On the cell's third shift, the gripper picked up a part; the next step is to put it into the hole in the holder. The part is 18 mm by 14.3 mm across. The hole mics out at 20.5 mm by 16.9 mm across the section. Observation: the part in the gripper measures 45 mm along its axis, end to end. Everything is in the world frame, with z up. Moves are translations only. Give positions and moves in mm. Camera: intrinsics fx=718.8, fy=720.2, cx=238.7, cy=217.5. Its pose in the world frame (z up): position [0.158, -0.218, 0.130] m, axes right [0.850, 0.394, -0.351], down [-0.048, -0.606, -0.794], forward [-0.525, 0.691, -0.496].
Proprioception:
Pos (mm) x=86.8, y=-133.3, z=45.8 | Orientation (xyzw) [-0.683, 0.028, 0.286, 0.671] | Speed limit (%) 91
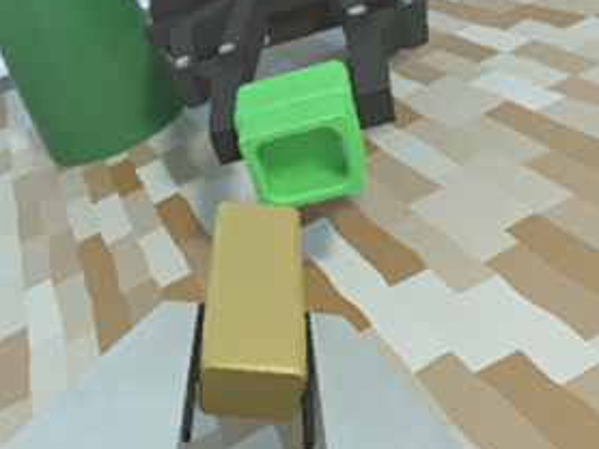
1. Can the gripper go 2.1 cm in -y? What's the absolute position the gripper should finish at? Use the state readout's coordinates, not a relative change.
x=86.8, y=-154.3, z=45.8

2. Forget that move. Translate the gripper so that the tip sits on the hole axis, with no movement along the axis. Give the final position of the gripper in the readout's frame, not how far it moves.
x=96.2, y=-129.4, z=41.4

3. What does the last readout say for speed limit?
91%
